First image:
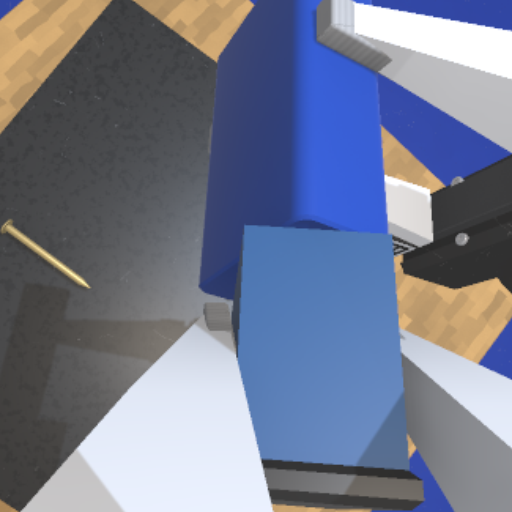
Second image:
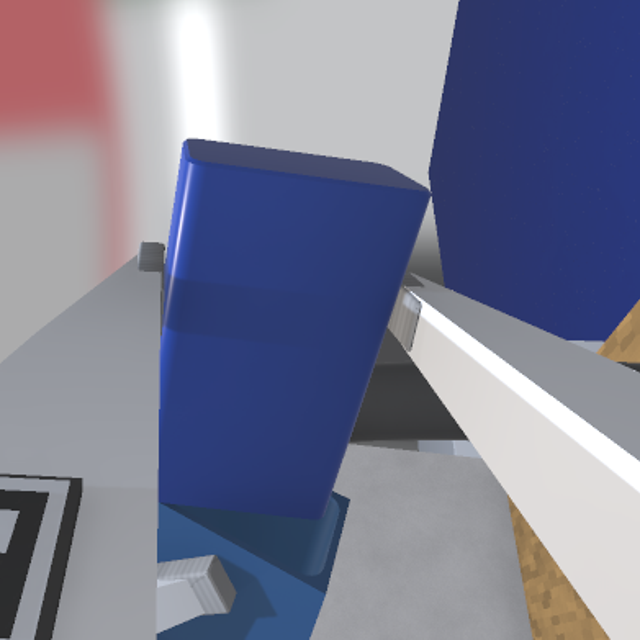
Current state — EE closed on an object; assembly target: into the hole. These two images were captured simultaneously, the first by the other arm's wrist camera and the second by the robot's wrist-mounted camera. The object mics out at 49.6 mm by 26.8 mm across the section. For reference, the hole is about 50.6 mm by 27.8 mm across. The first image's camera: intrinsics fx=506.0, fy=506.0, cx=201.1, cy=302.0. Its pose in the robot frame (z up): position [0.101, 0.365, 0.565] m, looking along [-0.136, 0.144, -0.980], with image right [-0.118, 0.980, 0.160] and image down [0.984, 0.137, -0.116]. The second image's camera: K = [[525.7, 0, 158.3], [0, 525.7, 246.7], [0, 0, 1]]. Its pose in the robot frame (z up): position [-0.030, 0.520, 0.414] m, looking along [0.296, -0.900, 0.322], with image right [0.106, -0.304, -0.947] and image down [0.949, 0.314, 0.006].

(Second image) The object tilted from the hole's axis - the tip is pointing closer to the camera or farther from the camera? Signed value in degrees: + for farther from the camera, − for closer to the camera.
0.0

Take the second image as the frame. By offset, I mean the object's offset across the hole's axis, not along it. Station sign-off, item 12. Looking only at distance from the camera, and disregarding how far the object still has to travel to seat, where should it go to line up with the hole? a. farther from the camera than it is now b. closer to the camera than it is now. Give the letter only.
b

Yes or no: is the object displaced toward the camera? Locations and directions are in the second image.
No

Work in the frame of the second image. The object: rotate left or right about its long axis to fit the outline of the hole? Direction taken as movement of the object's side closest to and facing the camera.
Left

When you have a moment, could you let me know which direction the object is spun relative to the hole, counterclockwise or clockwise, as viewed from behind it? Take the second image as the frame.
Counterclockwise

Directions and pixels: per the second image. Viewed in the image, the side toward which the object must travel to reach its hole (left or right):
Right

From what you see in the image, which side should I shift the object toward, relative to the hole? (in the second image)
The right
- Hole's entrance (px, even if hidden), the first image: (296, 281)
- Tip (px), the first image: (283, 272)
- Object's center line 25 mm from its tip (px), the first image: (284, 190)
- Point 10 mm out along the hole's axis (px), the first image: (296, 248)
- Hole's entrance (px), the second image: (236, 490)
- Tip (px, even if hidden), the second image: (226, 472)
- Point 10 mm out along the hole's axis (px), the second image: (243, 460)
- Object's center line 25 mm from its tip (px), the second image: (243, 398)
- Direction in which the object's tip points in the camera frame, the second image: [-0.13, 0.92, 0.37]
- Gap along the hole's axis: 0.1 mm
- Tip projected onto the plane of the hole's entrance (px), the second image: (226, 472)
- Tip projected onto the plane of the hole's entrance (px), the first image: (283, 273)

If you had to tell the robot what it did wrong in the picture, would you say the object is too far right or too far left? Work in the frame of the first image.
I'd say it's too far left.

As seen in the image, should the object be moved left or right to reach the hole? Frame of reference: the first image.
Right
